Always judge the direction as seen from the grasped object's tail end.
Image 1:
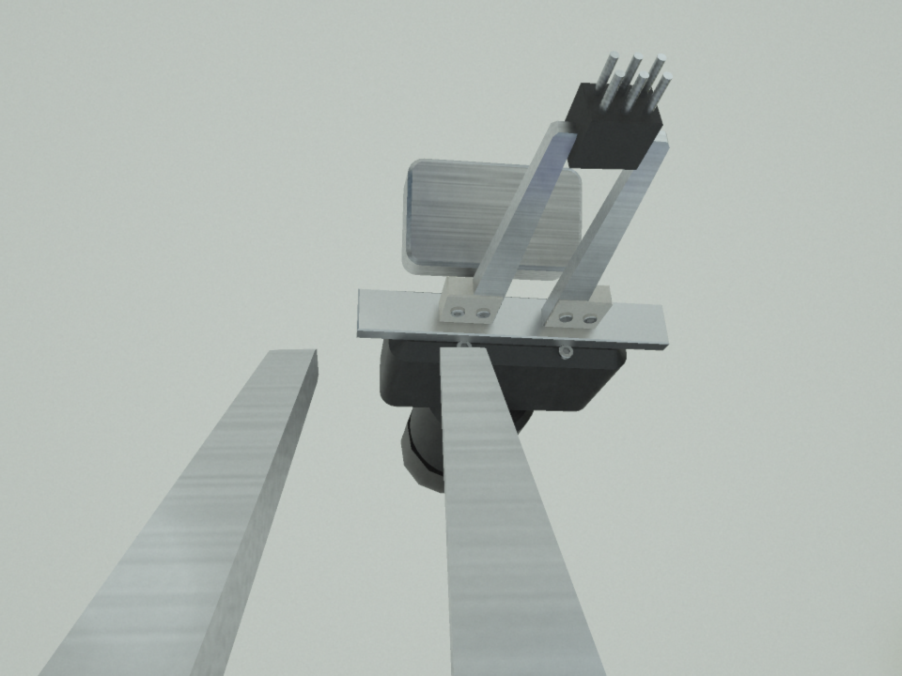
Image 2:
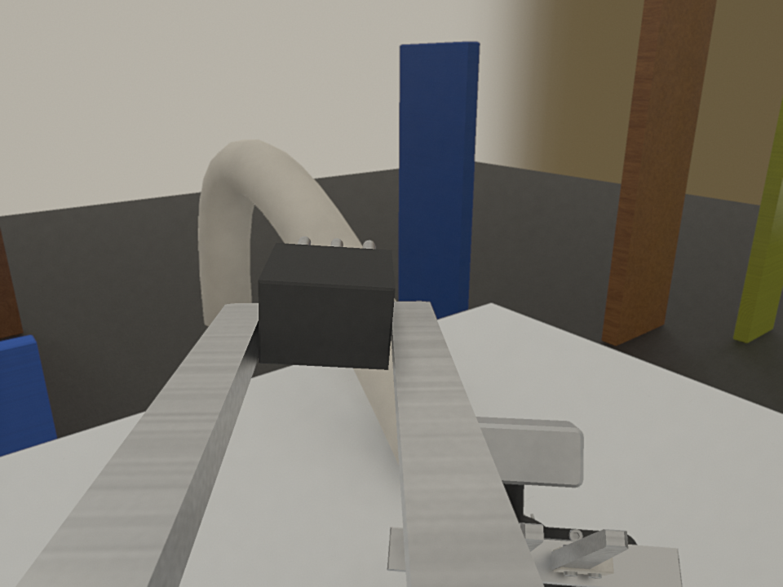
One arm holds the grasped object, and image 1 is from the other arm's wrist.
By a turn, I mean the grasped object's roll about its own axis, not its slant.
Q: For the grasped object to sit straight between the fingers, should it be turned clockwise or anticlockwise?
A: Anticlockwise
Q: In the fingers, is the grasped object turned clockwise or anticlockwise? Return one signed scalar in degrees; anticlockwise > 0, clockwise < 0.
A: -4
